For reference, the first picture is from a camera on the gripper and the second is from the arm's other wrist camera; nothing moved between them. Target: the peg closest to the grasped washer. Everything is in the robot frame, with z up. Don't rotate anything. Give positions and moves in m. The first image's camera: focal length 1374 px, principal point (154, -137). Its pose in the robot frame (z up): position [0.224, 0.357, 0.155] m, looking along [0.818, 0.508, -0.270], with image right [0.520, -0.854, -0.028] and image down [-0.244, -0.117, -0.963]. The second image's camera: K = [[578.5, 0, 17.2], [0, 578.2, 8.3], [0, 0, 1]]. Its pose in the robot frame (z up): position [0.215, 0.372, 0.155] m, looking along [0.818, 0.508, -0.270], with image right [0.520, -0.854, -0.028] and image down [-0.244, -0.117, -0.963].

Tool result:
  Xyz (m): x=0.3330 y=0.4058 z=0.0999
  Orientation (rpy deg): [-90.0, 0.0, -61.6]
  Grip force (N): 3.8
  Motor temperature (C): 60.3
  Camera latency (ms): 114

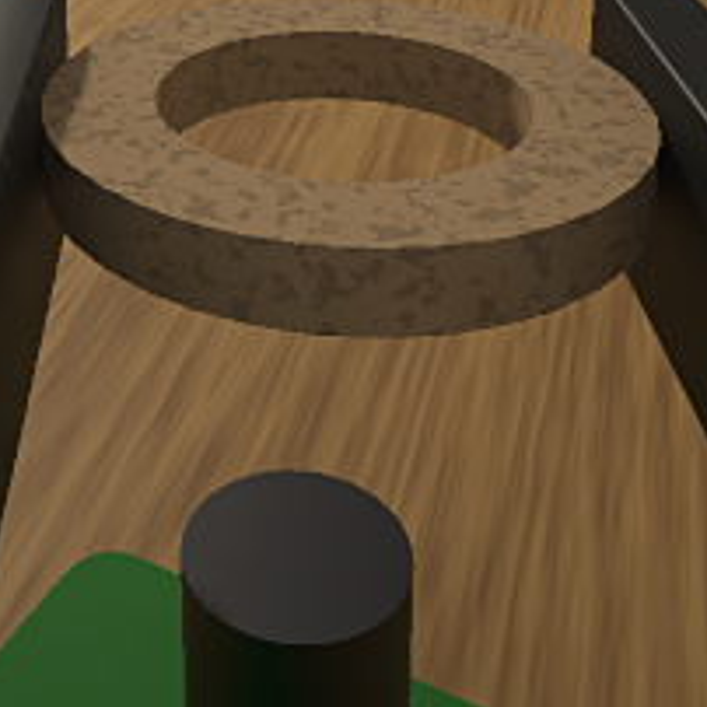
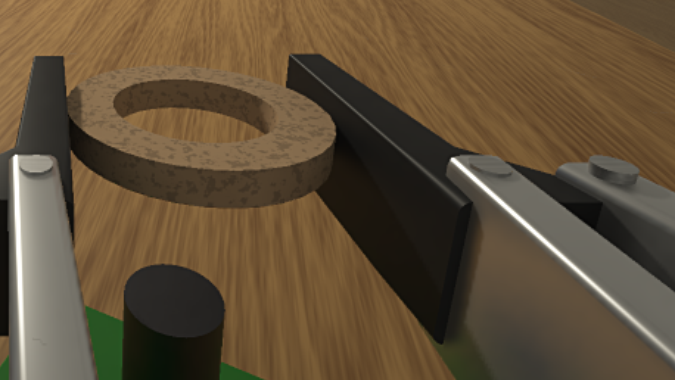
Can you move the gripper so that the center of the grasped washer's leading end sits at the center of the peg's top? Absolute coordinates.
x=0.3224 y=0.4047 z=0.0714
